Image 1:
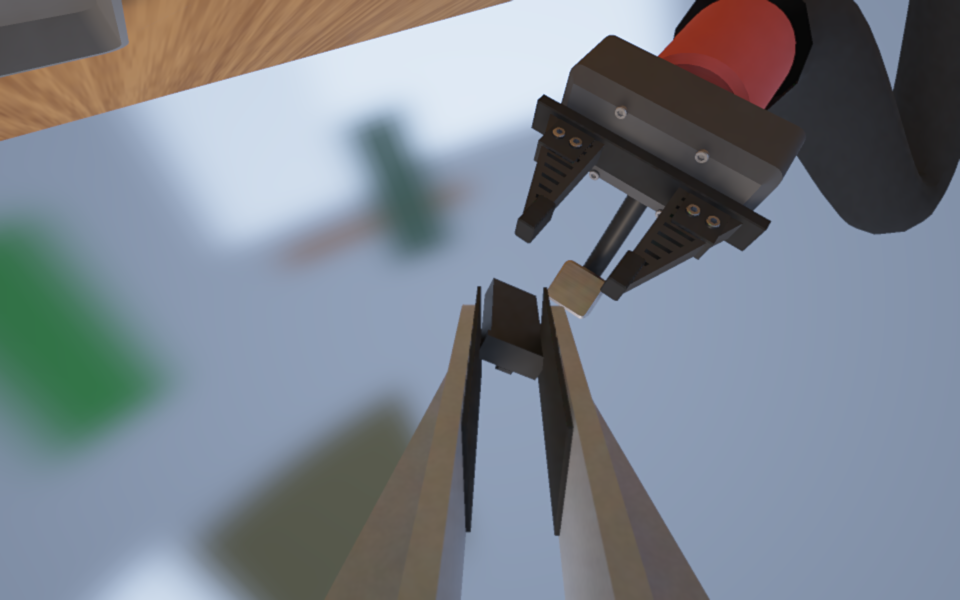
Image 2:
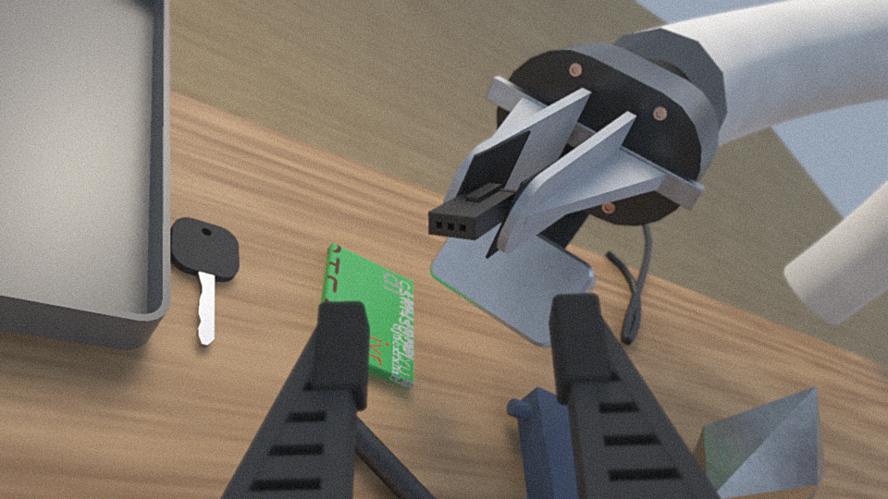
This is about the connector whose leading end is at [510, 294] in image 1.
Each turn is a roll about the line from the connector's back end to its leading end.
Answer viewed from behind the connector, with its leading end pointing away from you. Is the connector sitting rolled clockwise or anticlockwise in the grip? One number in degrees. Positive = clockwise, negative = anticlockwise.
25

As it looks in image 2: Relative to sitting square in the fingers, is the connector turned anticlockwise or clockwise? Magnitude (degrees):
25° anticlockwise

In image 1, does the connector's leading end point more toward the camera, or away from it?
Away

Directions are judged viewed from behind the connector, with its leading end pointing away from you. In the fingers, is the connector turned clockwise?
Yes
